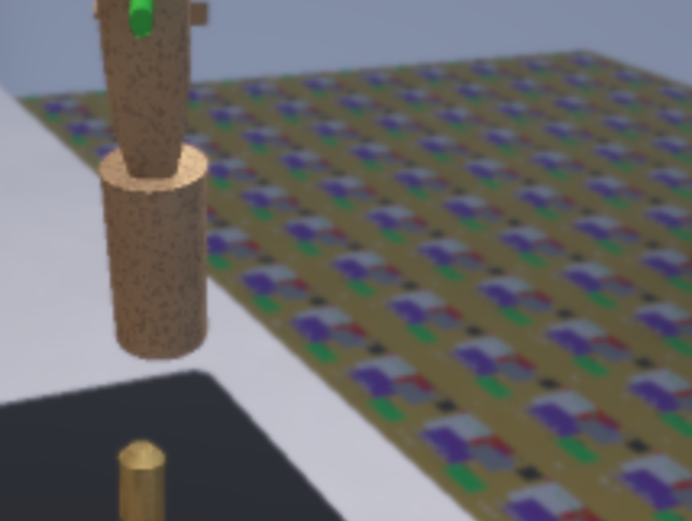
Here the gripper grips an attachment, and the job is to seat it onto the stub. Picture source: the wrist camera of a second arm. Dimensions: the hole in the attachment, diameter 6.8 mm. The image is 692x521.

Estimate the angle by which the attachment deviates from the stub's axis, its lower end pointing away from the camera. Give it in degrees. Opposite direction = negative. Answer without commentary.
7
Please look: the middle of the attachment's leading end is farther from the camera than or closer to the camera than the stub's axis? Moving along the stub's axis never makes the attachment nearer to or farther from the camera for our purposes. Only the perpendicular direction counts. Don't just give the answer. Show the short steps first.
Lower end at (161, 335), stub at (141, 447)
Gap along the axis ≈ 10.0 mm
Pushed straight on, it lands at (160, 405)
Its miss has a component of 42.3 px farther from the camera
Scale that way ≈ 3.71 px/mm
Offset = 42.3 / 3.71 = 11.4 mm
Answer: Farther
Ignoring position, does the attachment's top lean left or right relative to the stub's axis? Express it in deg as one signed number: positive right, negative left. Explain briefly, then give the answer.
Lower end at (161, 335)
30 mm back along its center line: (148, 65)
If it were straight, that would be at (165, 54)
The difference has a component of 17.0 px left
At about 9.29 px/mm, that's 17.0 / 9.29 = 1.8 mm
Its top leans asin(1.8 / 30) = 3° that way, so its lower end points right
Answer: -3
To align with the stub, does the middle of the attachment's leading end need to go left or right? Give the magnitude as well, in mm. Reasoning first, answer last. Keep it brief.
Lower end at (161, 335), stub at (141, 447)
Gap along the axis ≈ 10.0 mm
Pushed straight on, it lands at (160, 405)
Its miss has a component of 19.1 px right
Scale that way ≈ 7.12 px/mm
Offset = 19.1 / 7.12 = 2.7 mm
Answer: 2.7 mm left
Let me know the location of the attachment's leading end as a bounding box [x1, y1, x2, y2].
[115, 309, 207, 362]
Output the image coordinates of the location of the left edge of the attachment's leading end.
(115, 337)
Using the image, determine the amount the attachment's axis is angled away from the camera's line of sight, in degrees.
59
